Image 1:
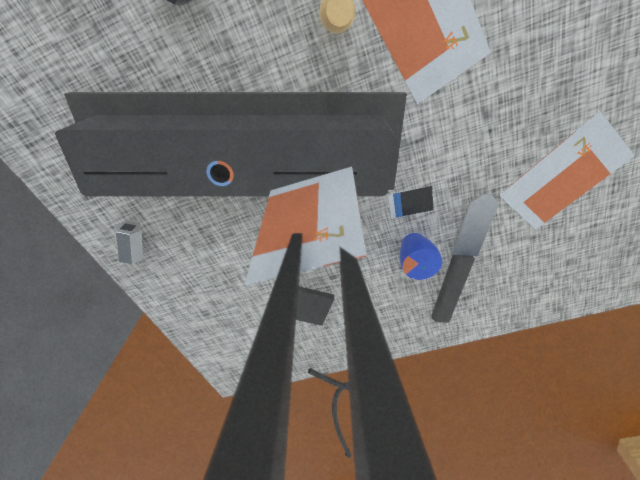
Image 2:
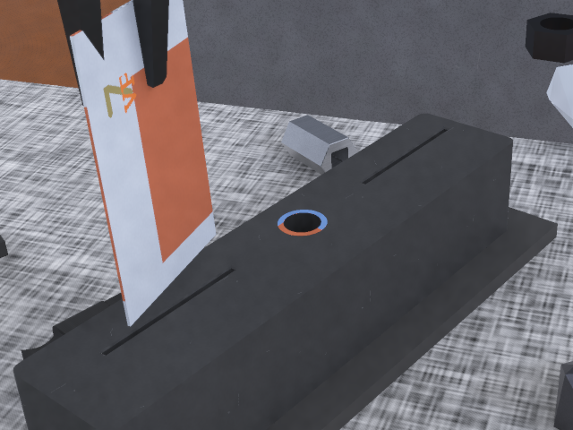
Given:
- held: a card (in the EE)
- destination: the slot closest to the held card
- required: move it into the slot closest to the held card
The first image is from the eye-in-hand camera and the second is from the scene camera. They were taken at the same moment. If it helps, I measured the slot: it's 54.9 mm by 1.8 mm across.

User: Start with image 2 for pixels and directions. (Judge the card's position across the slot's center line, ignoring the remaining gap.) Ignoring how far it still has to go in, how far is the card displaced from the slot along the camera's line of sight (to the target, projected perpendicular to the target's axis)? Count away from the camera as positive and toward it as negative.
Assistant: +1 mm

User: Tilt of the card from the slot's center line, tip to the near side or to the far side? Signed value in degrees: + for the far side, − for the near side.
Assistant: -3.0

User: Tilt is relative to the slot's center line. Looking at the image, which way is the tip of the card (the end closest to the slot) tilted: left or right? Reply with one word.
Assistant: right

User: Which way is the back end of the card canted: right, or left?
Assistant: It's canted left.

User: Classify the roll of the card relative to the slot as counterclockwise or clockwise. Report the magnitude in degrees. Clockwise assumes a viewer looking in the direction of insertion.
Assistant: 18.1° counterclockwise

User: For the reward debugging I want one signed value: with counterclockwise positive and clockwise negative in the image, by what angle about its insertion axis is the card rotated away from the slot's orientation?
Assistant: 18.1°

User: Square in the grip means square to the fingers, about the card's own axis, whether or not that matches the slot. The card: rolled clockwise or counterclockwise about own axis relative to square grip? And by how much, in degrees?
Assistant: 18.1° counterclockwise

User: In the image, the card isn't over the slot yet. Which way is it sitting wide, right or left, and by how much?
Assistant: Right, 2 mm

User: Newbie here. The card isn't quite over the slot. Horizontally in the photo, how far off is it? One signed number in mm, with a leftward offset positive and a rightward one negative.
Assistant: -2 mm
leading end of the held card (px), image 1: (310, 179)
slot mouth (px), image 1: (314, 173)
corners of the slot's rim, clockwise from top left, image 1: (273, 172), (356, 172), (355, 174), (274, 174)
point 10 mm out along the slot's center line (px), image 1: (314, 179)
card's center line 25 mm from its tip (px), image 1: (308, 199)
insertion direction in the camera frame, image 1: [0.00, -0.55, 0.84]
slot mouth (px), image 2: (171, 308)
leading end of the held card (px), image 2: (175, 277)
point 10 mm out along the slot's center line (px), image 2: (168, 281)
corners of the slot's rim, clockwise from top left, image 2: (102, 350), (230, 267), (234, 269), (106, 353)
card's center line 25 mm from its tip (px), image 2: (162, 205)
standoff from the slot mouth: 10 mm
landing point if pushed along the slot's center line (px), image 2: (178, 304)
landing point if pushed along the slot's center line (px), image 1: (310, 173)

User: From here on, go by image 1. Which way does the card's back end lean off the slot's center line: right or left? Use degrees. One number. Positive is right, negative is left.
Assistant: -0.5
